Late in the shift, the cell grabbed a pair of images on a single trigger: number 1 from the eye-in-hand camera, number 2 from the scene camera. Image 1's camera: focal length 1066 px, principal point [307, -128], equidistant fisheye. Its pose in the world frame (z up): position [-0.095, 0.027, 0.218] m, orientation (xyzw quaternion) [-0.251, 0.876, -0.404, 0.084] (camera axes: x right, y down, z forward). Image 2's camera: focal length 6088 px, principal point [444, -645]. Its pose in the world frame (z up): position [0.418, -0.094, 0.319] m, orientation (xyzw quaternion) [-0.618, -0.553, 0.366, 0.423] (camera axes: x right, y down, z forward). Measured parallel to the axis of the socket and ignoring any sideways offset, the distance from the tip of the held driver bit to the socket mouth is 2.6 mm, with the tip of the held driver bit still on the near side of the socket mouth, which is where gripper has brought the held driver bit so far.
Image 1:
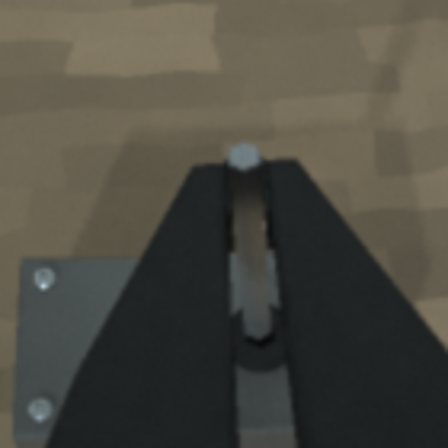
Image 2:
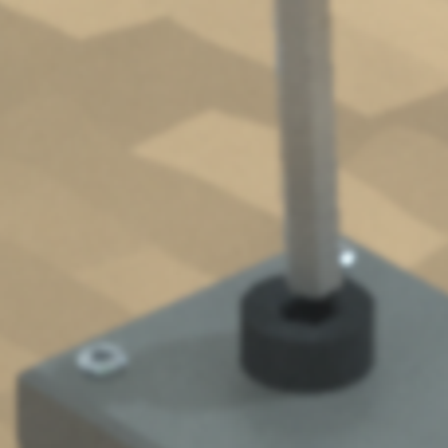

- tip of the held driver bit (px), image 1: [257, 327]
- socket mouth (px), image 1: [260, 332]
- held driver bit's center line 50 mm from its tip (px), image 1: [244, 159]
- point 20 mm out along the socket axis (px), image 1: [262, 285]
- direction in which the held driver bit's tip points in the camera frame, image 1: [0.00, 0.81, 0.59]
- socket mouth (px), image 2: [307, 305]
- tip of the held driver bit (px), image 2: [313, 282]
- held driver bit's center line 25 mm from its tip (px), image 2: [303, 51]
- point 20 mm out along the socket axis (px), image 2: [308, 110]
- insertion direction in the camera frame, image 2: [-0.01, 0.93, 0.37]
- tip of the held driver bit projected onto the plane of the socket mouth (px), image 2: [313, 307]
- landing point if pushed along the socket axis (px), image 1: [257, 333]
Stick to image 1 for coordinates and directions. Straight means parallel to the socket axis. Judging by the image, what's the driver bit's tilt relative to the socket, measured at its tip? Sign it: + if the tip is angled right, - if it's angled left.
3°
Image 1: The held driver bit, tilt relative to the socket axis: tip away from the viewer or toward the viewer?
toward
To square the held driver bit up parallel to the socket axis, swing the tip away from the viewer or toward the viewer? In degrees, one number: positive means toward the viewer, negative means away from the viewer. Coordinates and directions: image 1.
-5
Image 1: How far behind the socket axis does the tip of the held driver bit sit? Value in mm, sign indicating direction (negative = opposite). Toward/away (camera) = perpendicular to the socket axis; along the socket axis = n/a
0
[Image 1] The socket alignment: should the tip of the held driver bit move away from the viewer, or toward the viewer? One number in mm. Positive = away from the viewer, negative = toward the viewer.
0
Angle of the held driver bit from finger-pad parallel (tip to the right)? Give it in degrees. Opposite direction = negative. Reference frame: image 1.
0
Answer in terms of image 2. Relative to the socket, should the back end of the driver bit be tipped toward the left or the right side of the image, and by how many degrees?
Toward the right side, 2 degrees
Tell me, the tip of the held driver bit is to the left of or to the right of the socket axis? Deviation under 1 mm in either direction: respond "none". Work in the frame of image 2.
none
